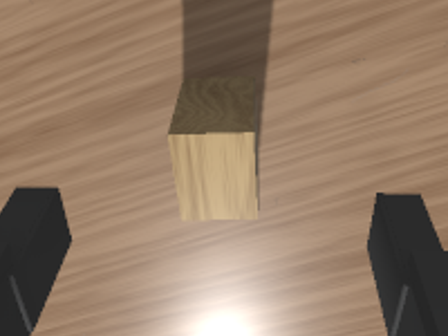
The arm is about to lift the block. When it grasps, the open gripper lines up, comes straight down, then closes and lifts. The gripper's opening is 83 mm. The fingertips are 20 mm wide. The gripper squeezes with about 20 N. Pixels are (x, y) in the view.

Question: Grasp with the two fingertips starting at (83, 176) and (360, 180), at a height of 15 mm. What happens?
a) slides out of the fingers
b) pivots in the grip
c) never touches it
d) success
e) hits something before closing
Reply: d
